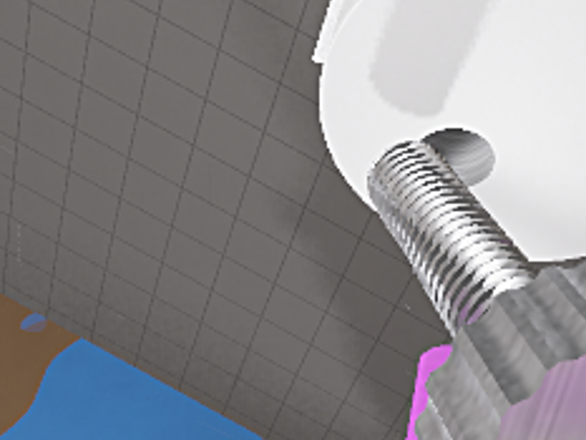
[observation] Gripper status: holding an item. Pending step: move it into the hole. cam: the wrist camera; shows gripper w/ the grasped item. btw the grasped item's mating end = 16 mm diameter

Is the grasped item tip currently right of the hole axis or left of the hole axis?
Left
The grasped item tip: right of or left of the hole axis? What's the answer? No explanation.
Left
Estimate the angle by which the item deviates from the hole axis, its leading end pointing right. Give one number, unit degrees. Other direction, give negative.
-23
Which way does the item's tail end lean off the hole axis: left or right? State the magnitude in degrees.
Right, 23 deg
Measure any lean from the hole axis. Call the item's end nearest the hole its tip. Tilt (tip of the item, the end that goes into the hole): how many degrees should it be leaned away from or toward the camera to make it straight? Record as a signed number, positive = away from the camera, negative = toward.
-17°
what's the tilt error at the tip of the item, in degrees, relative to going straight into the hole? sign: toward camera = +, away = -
-17°
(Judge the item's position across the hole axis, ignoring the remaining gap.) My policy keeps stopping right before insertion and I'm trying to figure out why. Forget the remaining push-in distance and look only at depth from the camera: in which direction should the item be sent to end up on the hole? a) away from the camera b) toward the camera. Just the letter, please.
a
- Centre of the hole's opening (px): (454, 159)
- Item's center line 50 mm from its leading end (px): (517, 333)
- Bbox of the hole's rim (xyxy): [412, 128, 495, 188]
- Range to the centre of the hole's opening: 17.0 cm
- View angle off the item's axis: 33 deg
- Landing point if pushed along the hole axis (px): (410, 134)
